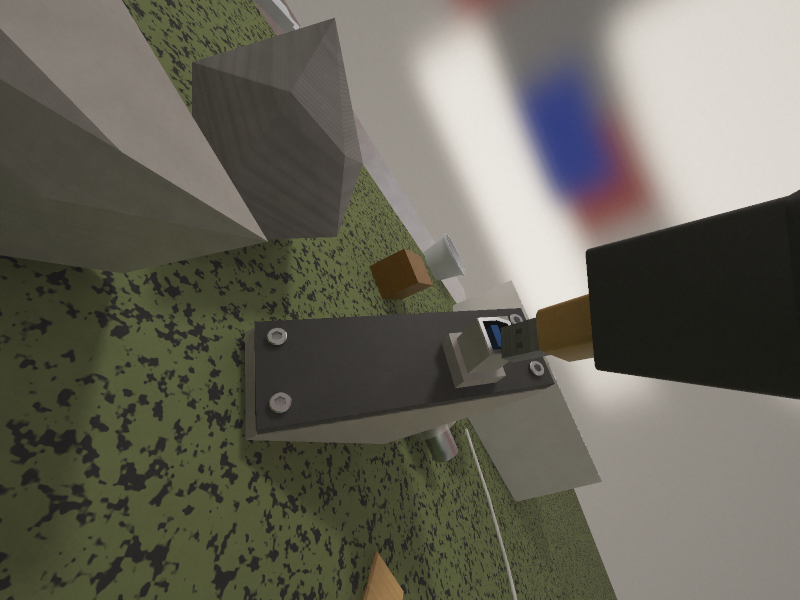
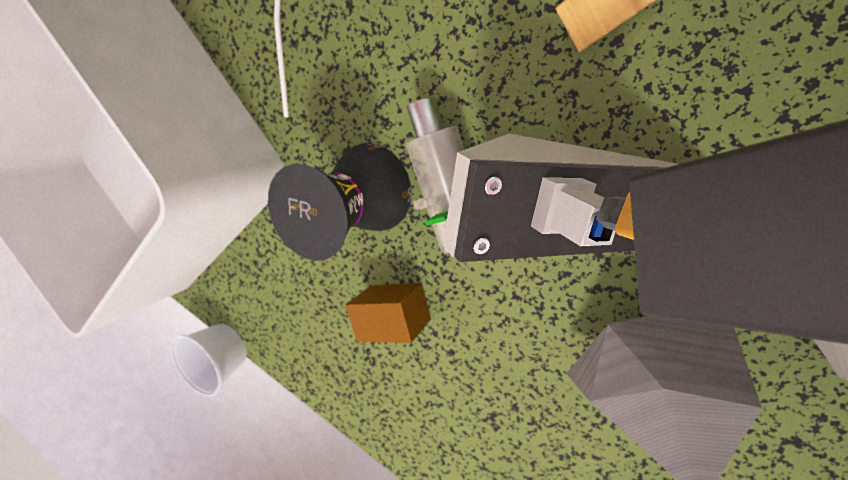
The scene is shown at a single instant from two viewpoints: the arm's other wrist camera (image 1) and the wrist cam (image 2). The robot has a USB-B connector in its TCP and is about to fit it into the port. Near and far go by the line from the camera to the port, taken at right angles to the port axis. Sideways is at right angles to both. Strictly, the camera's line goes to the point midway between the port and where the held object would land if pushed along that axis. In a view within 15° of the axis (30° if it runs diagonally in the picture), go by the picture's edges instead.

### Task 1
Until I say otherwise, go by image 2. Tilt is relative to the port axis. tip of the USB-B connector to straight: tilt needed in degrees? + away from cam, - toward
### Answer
-20°
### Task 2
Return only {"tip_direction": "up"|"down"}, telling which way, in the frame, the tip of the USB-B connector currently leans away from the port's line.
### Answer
{"tip_direction": "down"}
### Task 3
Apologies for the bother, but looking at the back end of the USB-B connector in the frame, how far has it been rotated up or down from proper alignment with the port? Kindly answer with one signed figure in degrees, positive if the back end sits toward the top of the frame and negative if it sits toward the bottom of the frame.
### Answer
+8°
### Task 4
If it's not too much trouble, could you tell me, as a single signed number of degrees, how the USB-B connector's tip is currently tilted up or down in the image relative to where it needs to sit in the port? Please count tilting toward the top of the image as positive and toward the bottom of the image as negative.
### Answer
-8°
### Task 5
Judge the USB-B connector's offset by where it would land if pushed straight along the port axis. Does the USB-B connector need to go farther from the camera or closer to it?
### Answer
Farther from the camera, by 1.8 mm.
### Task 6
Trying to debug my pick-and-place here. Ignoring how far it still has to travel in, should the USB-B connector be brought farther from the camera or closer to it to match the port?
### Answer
Farther
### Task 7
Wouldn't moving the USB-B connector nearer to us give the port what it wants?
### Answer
No
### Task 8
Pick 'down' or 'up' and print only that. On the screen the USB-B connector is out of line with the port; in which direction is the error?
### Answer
up
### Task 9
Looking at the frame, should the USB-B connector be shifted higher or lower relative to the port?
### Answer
Lower
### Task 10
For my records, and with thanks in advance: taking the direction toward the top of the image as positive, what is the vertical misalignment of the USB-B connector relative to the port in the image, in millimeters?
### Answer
+4.1 mm
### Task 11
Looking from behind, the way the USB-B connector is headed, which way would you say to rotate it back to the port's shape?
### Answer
Counterclockwise.
